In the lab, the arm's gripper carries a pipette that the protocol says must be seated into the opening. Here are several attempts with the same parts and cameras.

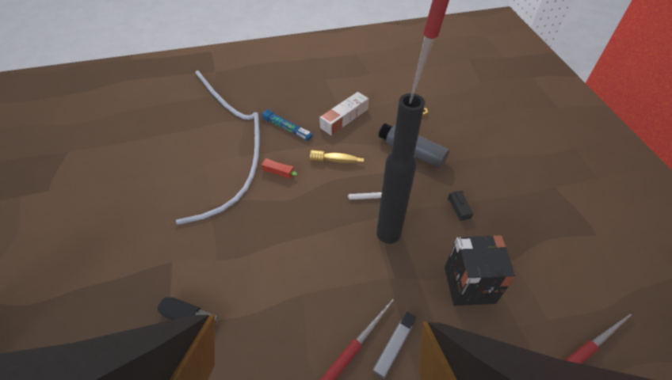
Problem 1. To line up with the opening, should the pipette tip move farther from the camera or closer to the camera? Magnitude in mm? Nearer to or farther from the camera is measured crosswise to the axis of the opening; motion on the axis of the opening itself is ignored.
4.5 mm farther
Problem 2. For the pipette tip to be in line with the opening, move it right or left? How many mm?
1.0 mm right
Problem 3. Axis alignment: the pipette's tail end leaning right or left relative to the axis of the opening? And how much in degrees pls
6° right
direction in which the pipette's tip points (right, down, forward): [-0.11, 0.65, 0.75]

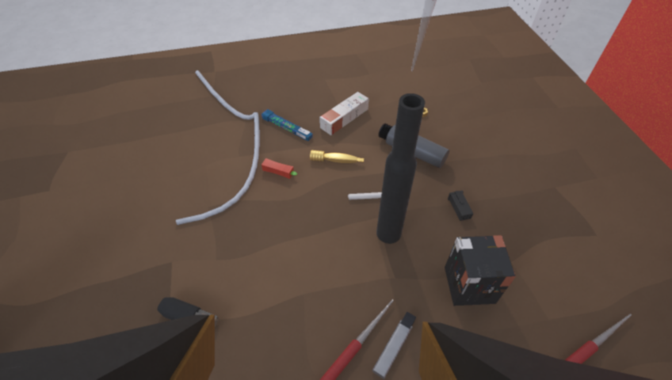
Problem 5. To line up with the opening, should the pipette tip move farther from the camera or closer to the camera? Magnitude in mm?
1.8 mm farther
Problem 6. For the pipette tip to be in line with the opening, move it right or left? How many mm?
3.0 mm right
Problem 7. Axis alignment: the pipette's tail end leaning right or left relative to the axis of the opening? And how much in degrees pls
5° right
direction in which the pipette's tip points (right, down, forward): [-0.07, 0.59, 0.80]

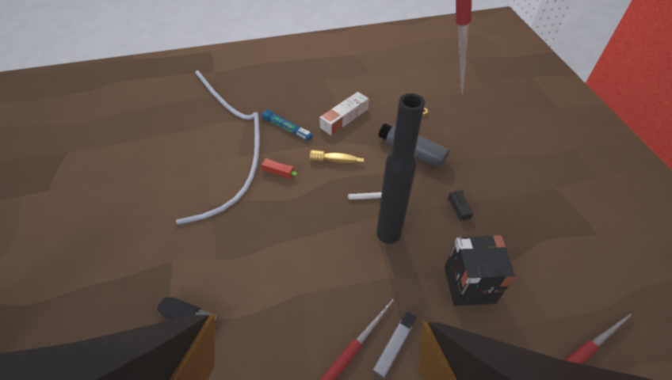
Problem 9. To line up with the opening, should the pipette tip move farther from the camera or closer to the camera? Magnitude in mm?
8.8 mm closer
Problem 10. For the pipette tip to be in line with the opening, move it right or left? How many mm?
27.1 mm left
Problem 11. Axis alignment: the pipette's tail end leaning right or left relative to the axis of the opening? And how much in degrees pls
13° left
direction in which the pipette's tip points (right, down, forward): [0.20, 0.70, 0.68]

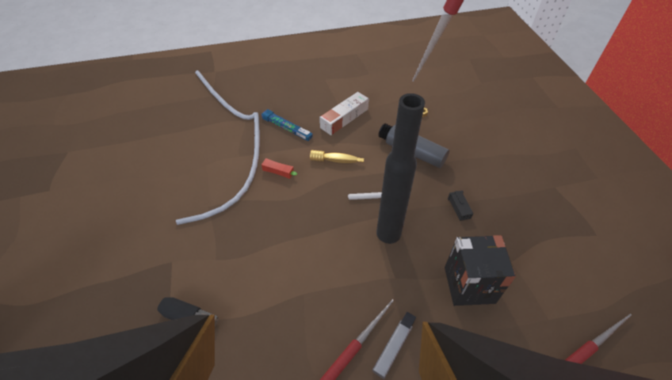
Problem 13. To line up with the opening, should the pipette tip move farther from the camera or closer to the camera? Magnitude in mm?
4.2 mm closer
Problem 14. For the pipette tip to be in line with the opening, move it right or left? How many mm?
1.5 mm right
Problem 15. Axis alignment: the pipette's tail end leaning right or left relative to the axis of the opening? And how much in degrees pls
17° right
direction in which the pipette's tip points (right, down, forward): [-0.30, 0.64, 0.70]
